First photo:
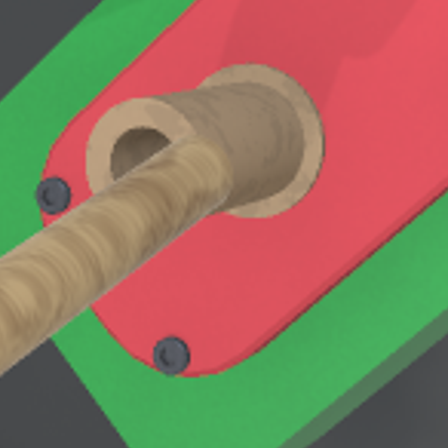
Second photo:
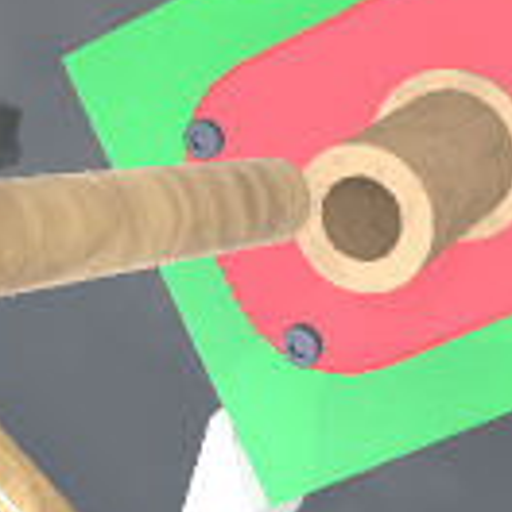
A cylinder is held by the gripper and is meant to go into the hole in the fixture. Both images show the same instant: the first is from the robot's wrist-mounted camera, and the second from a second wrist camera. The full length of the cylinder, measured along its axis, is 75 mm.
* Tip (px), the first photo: (197, 172)
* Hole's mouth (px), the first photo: (144, 164)
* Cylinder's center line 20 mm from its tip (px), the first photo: (104, 240)
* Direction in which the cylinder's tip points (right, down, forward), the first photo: [0.45, -0.19, 0.87]
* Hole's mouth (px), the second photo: (361, 218)
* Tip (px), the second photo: (271, 199)
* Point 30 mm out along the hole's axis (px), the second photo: (223, 314)
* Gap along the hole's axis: 3 mm
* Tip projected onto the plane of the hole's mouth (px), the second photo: (285, 191)
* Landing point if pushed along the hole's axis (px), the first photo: (212, 169)

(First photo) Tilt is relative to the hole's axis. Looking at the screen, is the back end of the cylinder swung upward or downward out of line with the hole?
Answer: downward

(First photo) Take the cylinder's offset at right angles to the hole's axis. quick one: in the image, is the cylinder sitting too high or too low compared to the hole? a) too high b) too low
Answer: b

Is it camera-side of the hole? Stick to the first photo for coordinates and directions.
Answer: Yes.

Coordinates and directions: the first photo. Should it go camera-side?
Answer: No.

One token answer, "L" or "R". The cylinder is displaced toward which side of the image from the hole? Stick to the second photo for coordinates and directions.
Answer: L

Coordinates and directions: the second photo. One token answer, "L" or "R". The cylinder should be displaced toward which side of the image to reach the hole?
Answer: R
